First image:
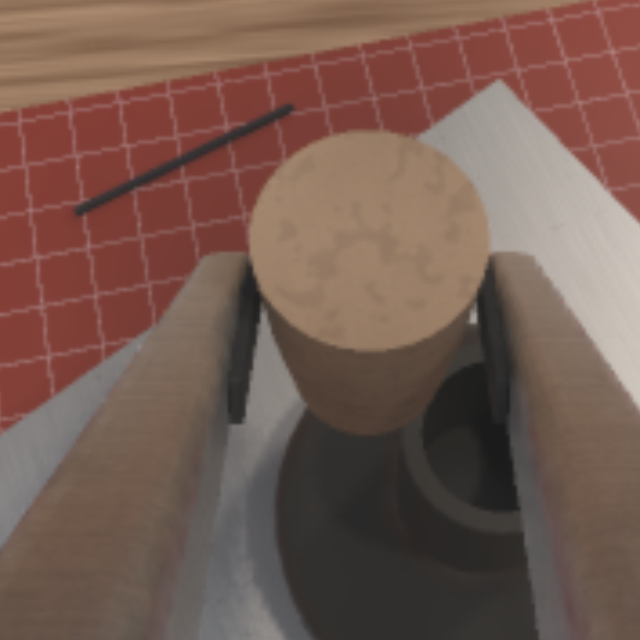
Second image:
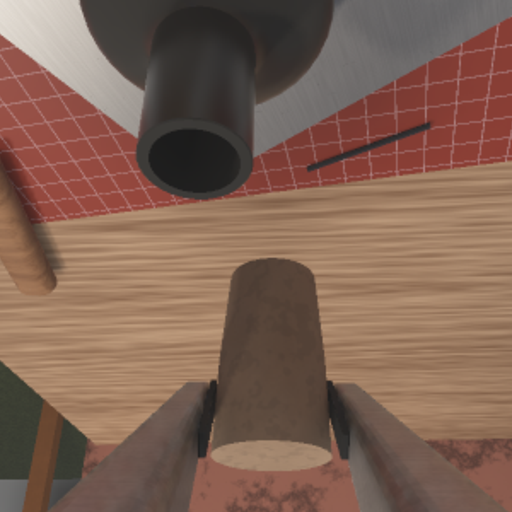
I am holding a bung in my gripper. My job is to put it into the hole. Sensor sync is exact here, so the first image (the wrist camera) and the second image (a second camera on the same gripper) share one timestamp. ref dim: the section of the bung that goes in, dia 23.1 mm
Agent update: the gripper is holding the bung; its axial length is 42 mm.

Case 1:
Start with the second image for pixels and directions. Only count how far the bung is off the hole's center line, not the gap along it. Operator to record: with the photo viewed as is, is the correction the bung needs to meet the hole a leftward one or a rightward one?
Leftward
